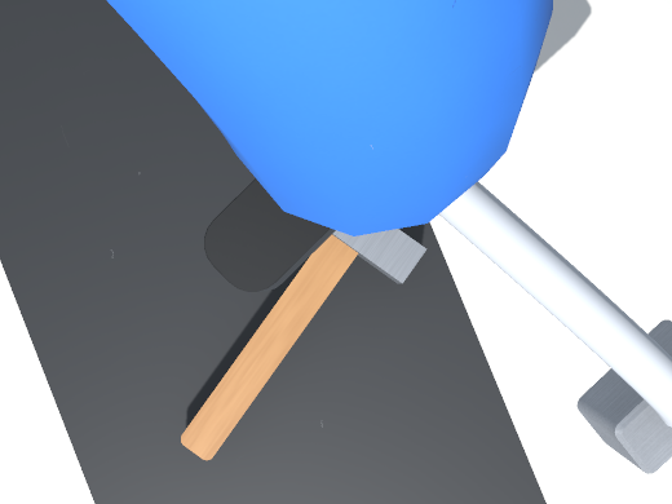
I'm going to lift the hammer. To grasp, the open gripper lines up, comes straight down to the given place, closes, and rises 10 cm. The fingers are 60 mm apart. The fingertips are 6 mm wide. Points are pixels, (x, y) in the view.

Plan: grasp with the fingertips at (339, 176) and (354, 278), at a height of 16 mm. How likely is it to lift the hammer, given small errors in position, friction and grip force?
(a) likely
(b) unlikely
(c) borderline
c
